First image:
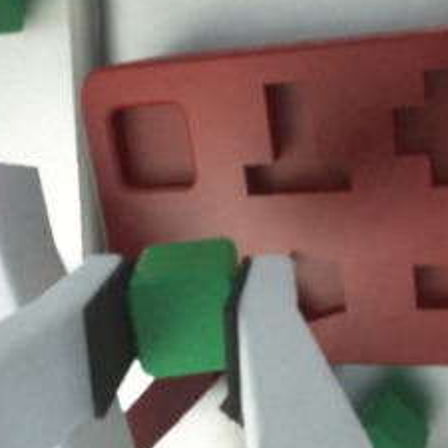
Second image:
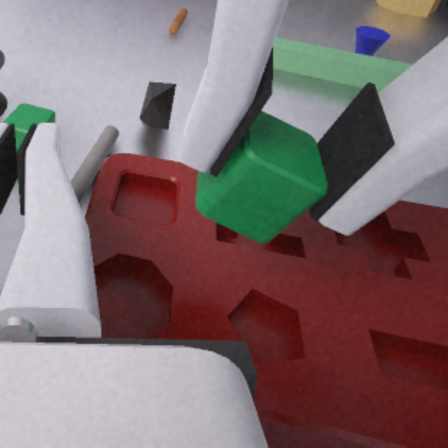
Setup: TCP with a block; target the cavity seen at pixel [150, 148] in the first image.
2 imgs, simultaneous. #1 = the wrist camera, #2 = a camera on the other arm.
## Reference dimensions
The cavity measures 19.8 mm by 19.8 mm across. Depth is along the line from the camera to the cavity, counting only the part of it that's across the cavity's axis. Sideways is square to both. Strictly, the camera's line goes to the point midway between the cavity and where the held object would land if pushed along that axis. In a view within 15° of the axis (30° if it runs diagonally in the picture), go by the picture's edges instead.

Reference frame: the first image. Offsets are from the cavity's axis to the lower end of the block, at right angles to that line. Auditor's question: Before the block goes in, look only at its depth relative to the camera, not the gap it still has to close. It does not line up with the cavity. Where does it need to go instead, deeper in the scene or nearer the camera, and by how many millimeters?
Deeper in the scene, 9 mm

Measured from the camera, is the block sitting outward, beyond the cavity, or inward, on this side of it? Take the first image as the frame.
Inward

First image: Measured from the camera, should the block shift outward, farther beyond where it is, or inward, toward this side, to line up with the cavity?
Outward

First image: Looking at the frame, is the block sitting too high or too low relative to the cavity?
Too low

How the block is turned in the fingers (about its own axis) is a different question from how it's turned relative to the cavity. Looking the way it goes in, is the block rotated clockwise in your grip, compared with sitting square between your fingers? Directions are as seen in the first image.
No

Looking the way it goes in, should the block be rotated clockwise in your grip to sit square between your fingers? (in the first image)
Yes

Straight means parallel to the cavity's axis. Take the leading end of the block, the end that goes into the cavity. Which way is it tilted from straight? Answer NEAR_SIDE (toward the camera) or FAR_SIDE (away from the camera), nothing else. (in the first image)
FAR_SIDE
